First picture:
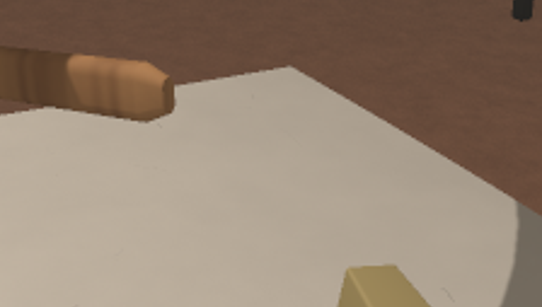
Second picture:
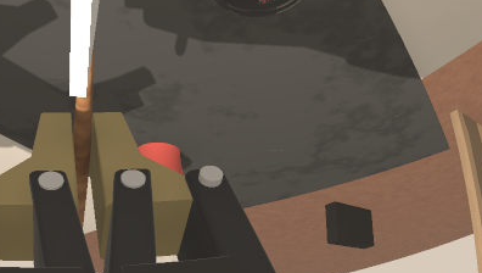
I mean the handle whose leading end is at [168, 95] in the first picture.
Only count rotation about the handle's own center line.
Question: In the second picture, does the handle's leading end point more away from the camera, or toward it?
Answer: Away
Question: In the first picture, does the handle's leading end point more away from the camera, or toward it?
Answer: Toward
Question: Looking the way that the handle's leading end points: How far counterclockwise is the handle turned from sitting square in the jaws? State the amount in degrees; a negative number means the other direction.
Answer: -10
